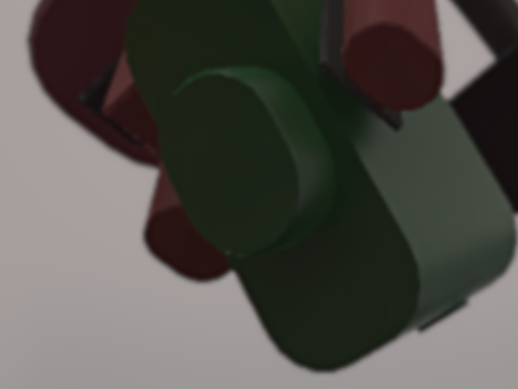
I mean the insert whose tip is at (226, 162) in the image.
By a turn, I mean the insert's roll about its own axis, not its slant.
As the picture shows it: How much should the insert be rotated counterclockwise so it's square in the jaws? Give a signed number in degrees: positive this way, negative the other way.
+5.7
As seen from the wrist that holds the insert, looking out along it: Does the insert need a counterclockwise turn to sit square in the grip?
No
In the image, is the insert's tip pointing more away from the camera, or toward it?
Toward
